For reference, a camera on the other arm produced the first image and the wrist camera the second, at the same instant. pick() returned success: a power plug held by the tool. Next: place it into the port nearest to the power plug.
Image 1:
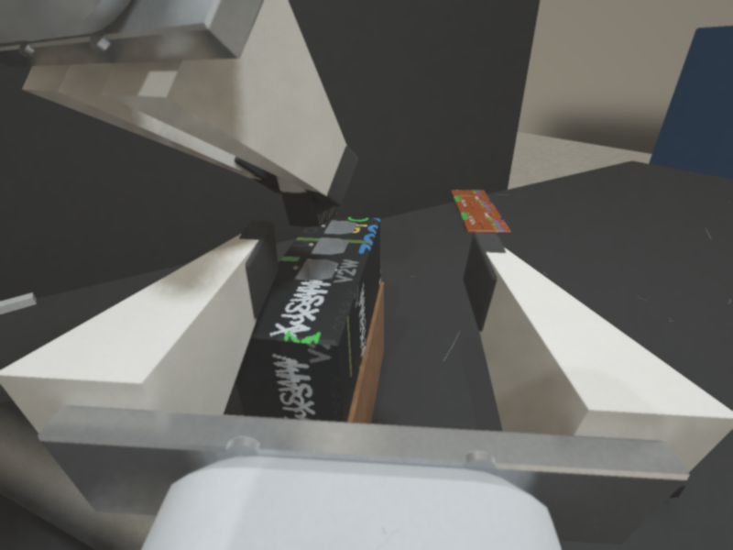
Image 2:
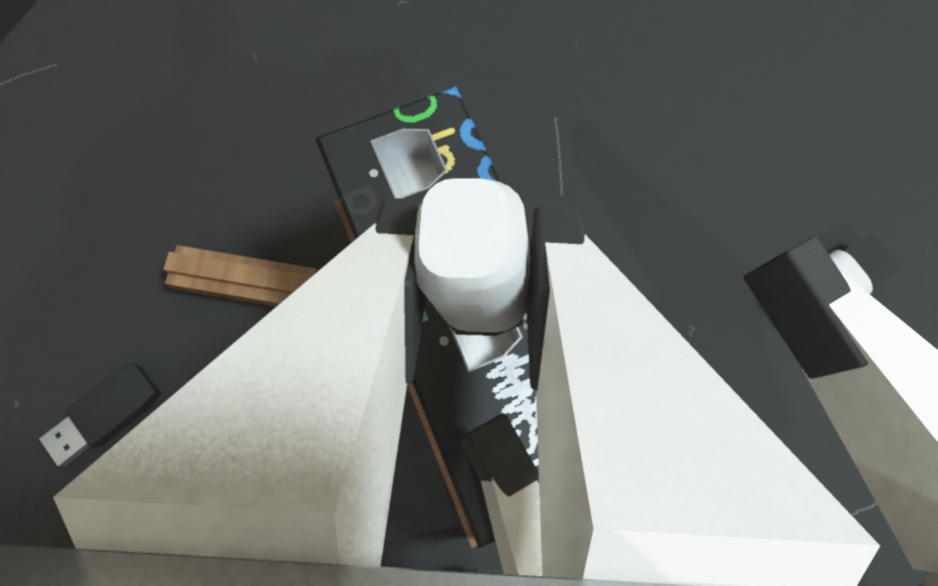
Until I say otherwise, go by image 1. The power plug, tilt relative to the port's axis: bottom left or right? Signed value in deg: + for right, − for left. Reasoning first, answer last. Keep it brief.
Bottom at [316, 219]
10 mm back along its center line: [310, 193]
If it were straight, that would be at [313, 193]
The difference has a component of 3.4 px left
At about 2.77 px/mm, that's 3.4 / 2.77 = 1.2 mm
Its top leans asin(1.2 / 10) = 7° that way, so its bottom points right
Answer: +7
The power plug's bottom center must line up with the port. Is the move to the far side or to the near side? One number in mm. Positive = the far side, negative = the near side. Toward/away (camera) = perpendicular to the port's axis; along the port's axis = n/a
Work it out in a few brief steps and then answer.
Image 1: bottom at [316, 219], port at [318, 269]
Image 2: bottom at [491, 296], port at [482, 325]
Let g be the gap along the axis, d the offset away from image 1's camera, and s the offset to the right in image 1
s ≈ 1.1 mm
In image 1 it looks 18.9 mm out along the axis: 0.88 g + 0.48 d = 18.9
In image 2 it looks 1.0 mm across the axis (right is positive): -0.73 d + 0.69 s = 1.0
Solving: g = 21.7 mm, d = -0.3 mm
Answer: +0.3
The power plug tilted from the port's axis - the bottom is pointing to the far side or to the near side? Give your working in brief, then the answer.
If it were straight, the power plug would be seen about 69° from end-on
It's seen about 72° from end-on
Its top leans 72 - 69 = 3° to the far side, so its bottom points to the near side
Answer: near side
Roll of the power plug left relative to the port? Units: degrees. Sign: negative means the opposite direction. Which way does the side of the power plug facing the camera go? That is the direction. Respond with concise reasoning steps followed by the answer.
Across its bottom, its midline runs from [301, 227] to [329, 212]
Matched to the port, that would run from [310, 227] to [321, 212]
So it's rolled about 26° left
Answer: +26
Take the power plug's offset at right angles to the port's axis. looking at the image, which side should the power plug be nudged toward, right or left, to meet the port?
left
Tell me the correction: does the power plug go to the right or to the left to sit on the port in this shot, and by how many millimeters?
To the left, 1.1 millimeters
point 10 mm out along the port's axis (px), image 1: [315, 247]
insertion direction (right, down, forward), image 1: [0.02, 0.87, 0.50]
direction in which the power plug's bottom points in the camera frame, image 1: [0.15, 0.87, 0.46]
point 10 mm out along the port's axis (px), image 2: [484, 314]
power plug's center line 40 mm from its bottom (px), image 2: [464, 229]
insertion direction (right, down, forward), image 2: [-0.01, 0.28, 0.96]
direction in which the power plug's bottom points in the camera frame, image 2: [0.12, 0.24, 0.96]
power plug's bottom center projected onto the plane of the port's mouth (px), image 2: [487, 323]
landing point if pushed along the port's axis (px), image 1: [320, 269]
